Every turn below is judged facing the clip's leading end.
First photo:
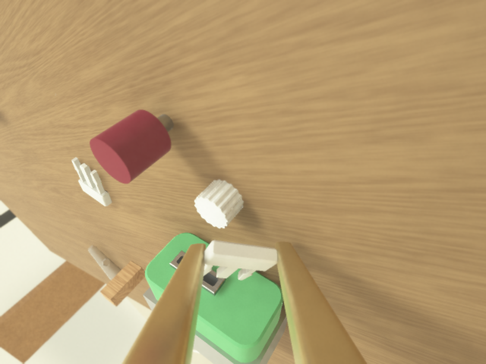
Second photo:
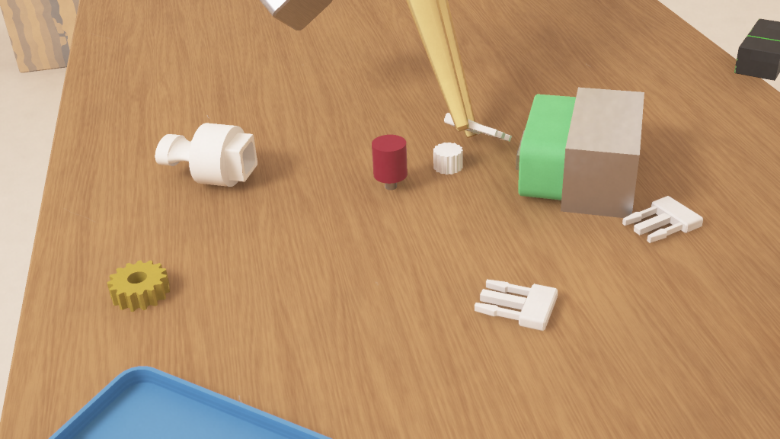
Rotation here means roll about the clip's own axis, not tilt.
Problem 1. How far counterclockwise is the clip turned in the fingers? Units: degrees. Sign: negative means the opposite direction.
2.2
